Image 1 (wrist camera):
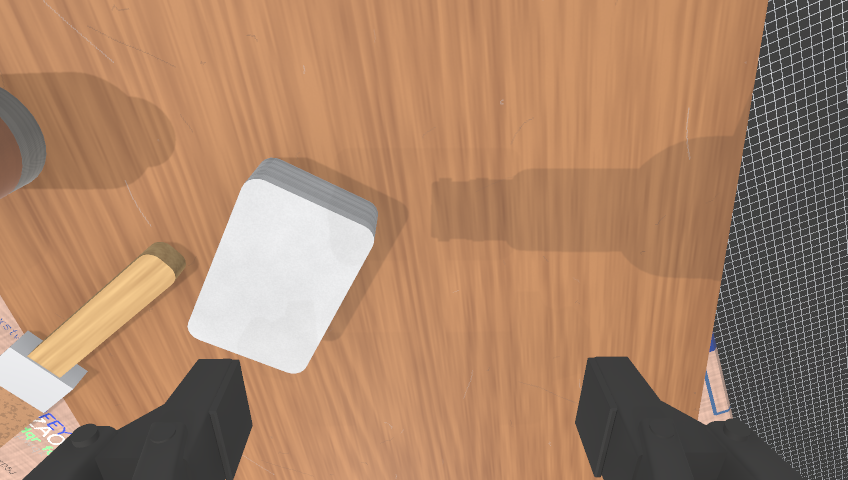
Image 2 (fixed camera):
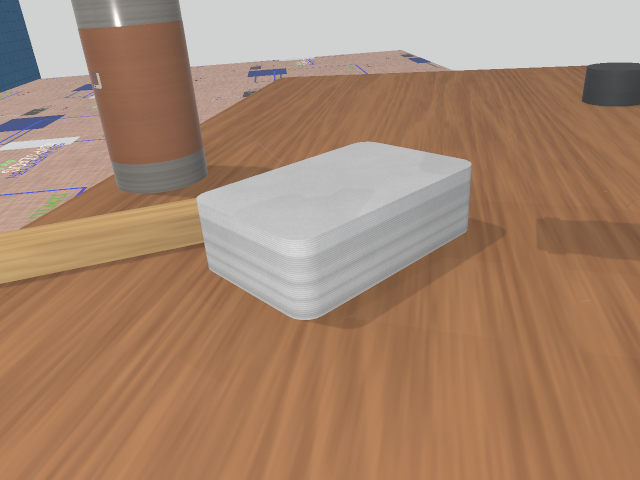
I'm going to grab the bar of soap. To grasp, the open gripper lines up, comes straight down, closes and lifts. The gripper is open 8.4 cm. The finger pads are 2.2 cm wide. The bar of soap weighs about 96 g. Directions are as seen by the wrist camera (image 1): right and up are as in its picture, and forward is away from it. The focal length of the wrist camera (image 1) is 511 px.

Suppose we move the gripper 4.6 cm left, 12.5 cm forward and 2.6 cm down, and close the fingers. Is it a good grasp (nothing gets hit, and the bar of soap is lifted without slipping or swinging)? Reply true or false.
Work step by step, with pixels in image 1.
Open fingertips: [241, 369] and [410, 368]
Their height above the table: 1.4 cm
Way in: clear.
The fingers overlap it by 1.2 cm from their tips.
They only catch its edge, so the first finger pushes it aside.
Answer: false

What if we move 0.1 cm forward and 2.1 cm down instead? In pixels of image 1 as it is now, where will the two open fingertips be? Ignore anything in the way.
[248, 473] and [579, 470]

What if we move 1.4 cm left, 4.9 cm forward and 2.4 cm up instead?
[254, 281] and [496, 280]

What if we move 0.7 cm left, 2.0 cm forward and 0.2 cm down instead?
[246, 380] and [535, 378]

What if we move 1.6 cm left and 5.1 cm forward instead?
[252, 349] and [491, 348]

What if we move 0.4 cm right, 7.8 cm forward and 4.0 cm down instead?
[325, 434] and [532, 432]
